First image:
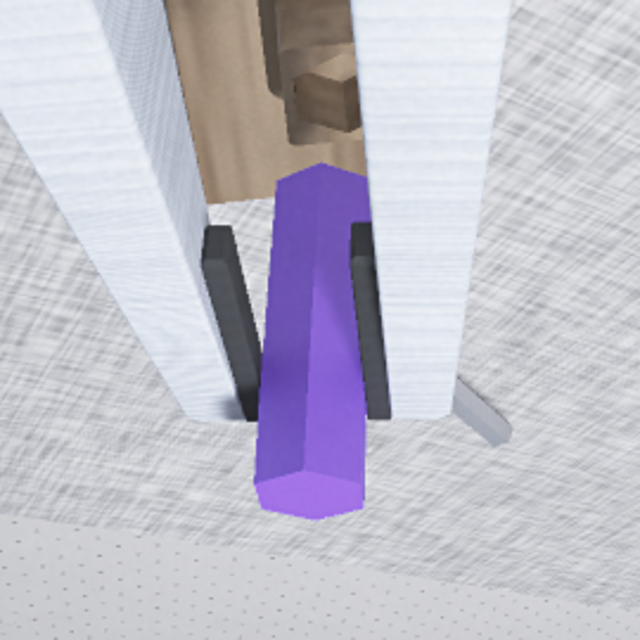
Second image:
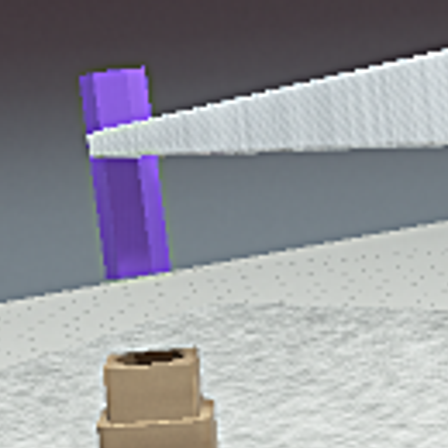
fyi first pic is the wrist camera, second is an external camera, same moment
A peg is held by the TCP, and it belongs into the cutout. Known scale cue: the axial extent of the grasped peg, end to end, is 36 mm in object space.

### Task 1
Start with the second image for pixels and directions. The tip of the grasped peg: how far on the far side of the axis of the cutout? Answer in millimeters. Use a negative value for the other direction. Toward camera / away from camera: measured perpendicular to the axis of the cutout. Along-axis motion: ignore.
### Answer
3.5

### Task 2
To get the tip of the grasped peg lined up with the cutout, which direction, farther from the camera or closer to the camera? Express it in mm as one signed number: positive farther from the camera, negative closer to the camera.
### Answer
-3.5

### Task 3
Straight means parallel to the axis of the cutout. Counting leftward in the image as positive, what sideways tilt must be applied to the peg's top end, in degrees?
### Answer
-2°

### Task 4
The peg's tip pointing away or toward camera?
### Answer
toward
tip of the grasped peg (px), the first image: (325, 195)
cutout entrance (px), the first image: (345, 94)
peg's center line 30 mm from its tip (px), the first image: (312, 442)
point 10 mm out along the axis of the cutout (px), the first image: (353, 157)
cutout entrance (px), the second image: (150, 358)
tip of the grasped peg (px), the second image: (138, 275)
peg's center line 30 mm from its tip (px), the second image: (116, 105)
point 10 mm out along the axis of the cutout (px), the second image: (145, 301)
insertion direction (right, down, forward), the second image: [0.09, 0.98, 0.16]
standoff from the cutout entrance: 14.2 mm
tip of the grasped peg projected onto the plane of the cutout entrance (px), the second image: (146, 354)
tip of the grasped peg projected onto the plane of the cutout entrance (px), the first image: (316, 103)

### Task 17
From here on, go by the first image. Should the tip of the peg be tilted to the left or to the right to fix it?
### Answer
The tip should be tilted to the left.
